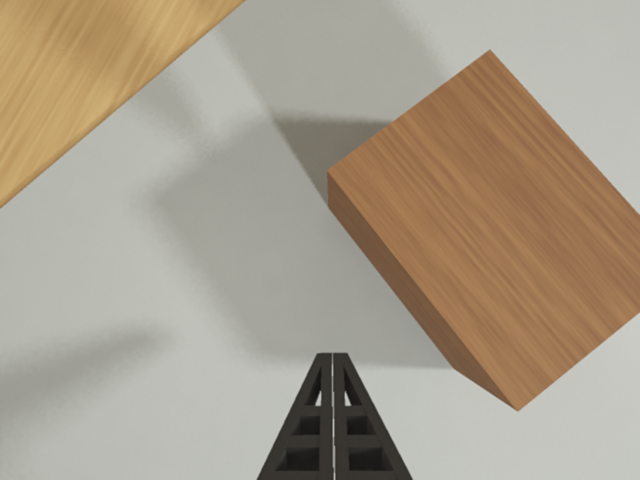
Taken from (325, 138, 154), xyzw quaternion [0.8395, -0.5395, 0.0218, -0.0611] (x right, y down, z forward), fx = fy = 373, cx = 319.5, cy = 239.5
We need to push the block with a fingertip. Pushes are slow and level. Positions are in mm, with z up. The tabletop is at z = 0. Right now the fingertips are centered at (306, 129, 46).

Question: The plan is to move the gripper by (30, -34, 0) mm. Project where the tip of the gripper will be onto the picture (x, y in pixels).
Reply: (484, 315)

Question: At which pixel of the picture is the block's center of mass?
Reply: (469, 232)

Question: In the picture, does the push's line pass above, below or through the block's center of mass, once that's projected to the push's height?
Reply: Below it

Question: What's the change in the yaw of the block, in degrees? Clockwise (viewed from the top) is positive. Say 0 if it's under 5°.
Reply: -16

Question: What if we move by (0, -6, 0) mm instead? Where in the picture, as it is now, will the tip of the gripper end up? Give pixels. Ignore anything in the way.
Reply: (351, 371)

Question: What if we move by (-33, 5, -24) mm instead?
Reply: (277, 434)

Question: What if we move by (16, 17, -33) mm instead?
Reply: (308, 285)
